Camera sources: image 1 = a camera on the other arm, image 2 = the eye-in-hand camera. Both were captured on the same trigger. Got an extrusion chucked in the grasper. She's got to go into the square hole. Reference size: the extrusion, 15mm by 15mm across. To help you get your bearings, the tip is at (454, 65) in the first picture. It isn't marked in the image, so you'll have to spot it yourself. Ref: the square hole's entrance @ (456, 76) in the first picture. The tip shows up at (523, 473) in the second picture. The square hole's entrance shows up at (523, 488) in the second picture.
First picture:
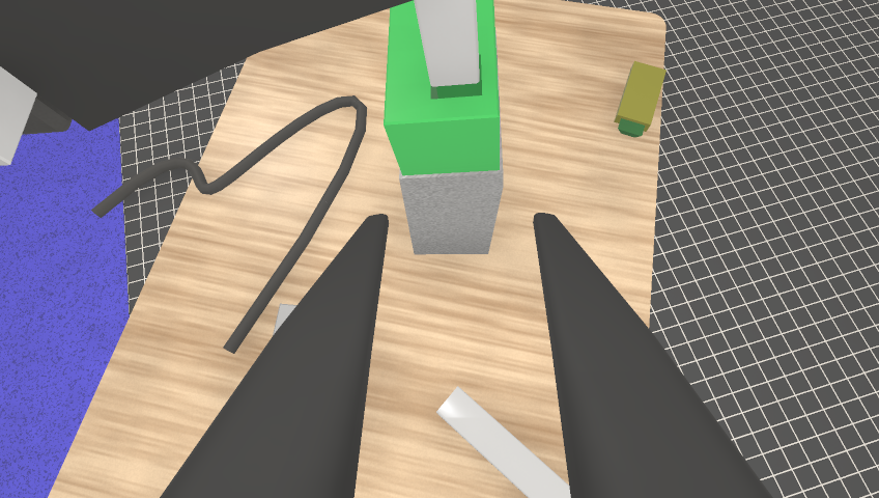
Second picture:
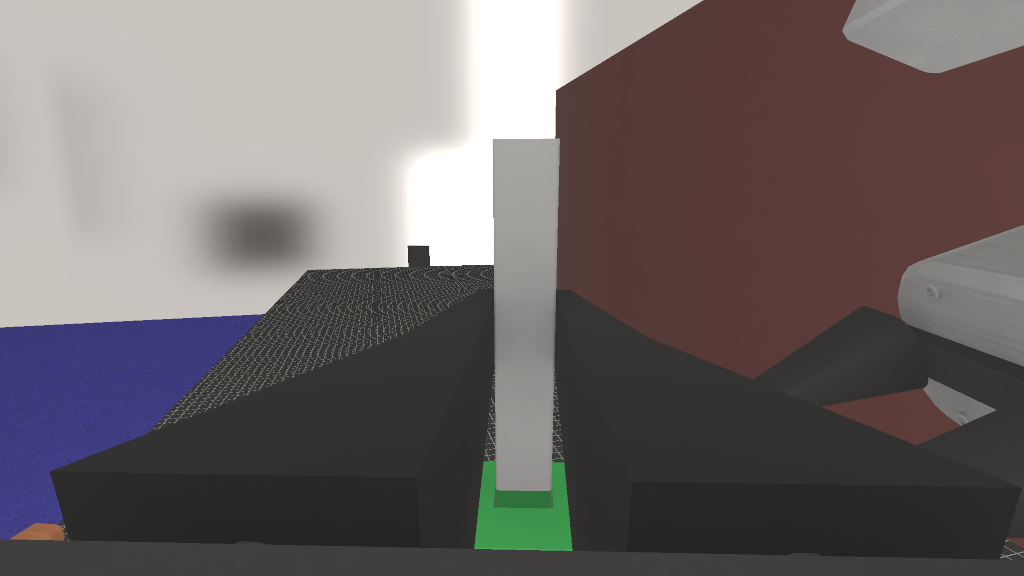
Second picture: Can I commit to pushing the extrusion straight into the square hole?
Yes. It's lined up and straight, so guide it straight in.

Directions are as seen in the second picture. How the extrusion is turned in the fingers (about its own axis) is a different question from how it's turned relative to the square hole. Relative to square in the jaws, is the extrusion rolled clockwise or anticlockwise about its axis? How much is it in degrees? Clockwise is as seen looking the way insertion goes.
0°
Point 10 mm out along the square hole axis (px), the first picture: (453, 53)
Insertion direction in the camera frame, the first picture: [0.12, 0.36, 0.93]
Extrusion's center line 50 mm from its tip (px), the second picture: (524, 304)
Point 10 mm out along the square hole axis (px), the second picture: (523, 457)
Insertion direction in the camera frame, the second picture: [0.00, 0.96, 0.27]
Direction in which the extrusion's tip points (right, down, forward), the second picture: [0.00, 0.96, 0.27]
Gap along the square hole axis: 0.0050 m
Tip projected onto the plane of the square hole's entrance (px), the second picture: (523, 488)
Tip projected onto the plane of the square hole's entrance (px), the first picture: (456, 76)
